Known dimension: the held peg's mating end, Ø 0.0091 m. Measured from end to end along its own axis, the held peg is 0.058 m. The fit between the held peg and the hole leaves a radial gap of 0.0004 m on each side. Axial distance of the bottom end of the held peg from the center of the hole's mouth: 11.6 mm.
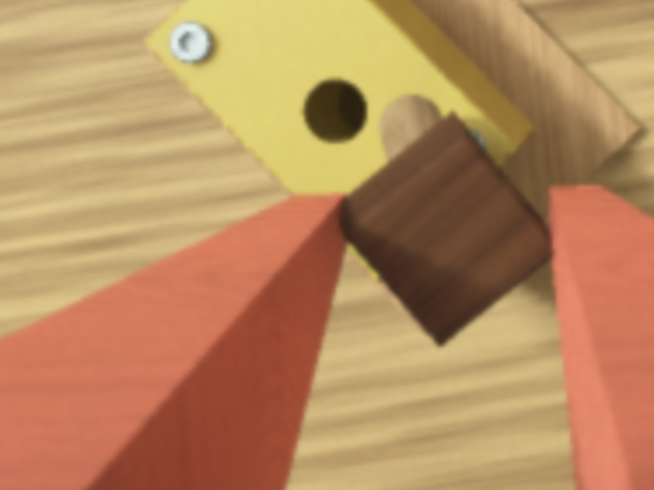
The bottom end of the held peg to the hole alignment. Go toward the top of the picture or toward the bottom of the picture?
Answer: up
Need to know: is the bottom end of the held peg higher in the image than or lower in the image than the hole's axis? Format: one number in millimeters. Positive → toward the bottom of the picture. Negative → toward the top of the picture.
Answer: +1.2
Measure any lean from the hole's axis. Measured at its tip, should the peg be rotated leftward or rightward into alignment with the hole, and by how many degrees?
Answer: Rightward, 12°
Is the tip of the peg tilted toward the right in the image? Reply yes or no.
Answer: no
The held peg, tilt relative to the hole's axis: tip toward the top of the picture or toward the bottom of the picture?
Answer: up
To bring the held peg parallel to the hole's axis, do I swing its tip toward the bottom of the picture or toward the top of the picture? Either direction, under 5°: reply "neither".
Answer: down
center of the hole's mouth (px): [335, 111]
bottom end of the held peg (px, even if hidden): [410, 124]
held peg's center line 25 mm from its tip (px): [425, 164]
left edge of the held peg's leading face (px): [387, 125]
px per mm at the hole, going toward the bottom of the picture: 6.6
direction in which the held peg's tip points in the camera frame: [-0.17, -0.15, 0.97]
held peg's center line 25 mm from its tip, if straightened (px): [380, 136]
